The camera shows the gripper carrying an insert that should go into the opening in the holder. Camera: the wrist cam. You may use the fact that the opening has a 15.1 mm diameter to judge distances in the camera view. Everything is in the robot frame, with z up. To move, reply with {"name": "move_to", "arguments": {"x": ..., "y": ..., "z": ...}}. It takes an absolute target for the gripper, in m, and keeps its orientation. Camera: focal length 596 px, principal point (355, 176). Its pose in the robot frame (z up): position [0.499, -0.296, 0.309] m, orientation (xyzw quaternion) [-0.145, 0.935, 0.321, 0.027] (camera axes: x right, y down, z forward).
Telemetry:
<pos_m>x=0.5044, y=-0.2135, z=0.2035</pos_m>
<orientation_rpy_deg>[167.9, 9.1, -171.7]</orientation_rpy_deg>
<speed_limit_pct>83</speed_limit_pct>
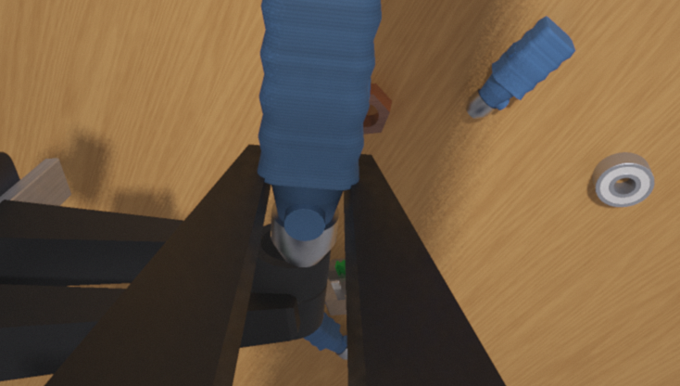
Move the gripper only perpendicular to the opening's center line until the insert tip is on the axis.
{"name": "move_to", "arguments": {"x": 0.5088, "y": -0.2110, "z": 0.1927}}
